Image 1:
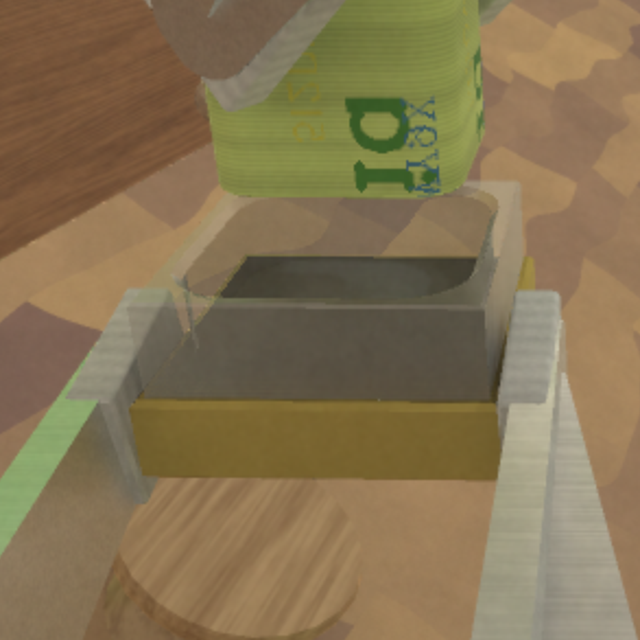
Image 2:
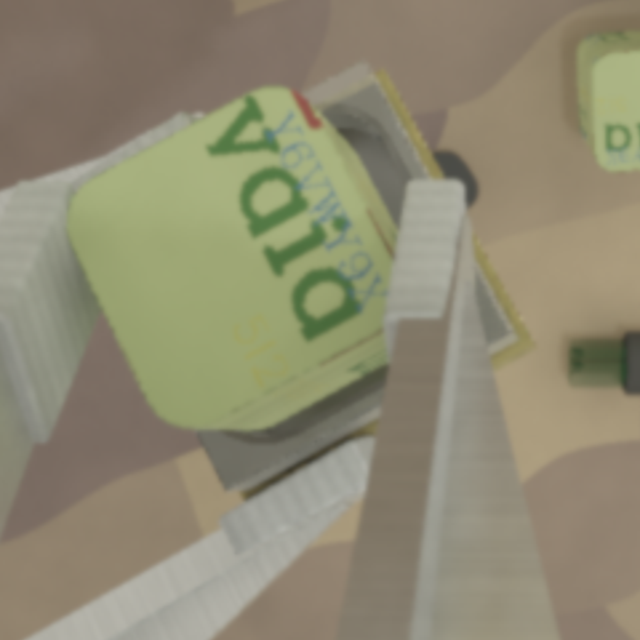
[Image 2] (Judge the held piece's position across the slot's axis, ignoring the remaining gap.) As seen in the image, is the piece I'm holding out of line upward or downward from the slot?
downward
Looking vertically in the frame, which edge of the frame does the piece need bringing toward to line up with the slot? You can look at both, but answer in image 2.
The top edge
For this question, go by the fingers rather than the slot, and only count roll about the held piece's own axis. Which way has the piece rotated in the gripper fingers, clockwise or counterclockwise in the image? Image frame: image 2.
Counterclockwise
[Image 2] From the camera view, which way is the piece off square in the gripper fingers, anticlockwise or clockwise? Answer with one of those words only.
anticlockwise
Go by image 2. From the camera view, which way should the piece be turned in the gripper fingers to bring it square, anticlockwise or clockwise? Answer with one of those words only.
clockwise
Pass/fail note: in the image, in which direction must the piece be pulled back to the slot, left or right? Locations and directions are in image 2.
Left
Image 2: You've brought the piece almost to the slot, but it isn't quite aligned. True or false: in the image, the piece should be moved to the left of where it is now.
True
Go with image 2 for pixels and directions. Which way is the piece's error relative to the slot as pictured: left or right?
Right
